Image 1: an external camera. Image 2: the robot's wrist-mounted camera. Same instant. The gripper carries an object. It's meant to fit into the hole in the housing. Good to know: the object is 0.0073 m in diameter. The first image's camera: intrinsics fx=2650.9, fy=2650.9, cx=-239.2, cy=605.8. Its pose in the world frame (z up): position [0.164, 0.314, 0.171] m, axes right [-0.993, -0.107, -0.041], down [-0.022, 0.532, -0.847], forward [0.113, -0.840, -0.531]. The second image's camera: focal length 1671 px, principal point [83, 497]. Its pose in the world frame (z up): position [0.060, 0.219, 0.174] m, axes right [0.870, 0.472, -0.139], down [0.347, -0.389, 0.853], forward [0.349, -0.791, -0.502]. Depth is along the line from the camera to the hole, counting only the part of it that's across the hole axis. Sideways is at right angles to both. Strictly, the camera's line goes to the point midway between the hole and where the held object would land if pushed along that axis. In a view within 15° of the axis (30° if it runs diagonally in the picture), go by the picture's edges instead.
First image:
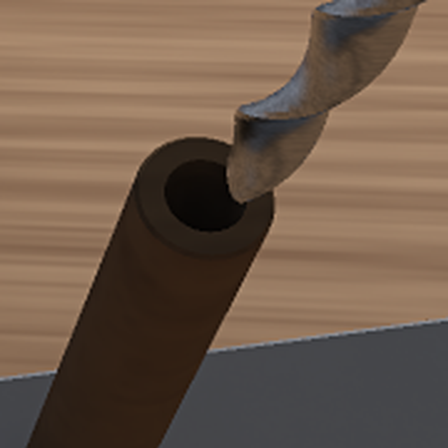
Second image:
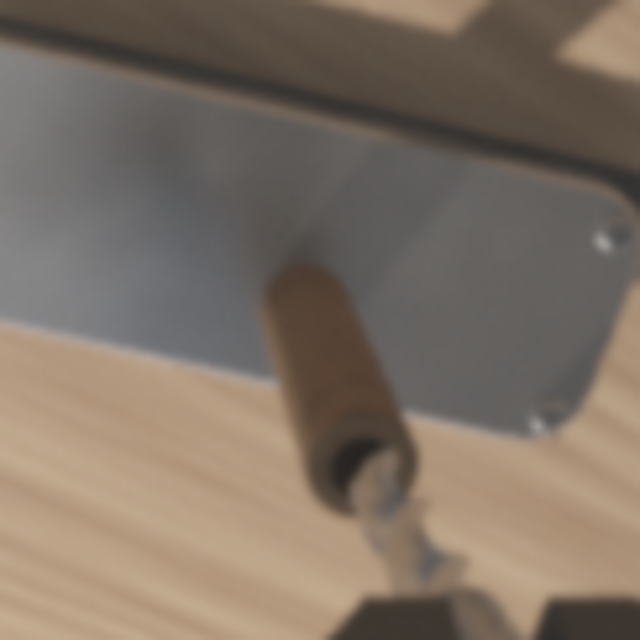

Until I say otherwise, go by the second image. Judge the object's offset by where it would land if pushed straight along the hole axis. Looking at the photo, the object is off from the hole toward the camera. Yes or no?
Yes
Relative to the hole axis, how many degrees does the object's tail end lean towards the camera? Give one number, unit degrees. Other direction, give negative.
9
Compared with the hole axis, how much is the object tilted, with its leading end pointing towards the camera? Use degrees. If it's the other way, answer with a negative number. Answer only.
-9
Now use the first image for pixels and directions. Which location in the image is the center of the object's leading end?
[245, 165]
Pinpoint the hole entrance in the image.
[205, 195]
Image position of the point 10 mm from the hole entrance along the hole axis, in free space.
[233, 135]
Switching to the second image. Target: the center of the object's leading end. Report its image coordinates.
[373, 479]
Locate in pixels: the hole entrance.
[362, 468]
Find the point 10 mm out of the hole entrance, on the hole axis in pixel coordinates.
[376, 505]
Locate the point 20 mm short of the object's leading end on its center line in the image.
[405, 532]
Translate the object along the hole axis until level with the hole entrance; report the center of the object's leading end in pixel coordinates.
[361, 447]
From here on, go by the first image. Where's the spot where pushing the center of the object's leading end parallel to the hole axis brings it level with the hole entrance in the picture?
[220, 216]
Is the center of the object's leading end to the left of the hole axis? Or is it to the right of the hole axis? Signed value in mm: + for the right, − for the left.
2.1
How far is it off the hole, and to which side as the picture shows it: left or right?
2.1 mm to the right
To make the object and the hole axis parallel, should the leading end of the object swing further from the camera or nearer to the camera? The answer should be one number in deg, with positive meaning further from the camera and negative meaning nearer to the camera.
-6
